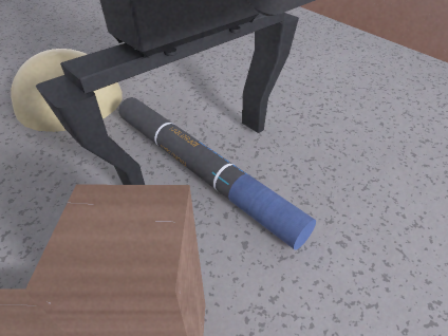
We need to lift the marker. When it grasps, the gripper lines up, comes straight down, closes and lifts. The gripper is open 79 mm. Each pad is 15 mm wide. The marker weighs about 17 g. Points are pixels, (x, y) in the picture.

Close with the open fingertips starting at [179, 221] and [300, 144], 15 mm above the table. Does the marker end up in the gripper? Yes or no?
No
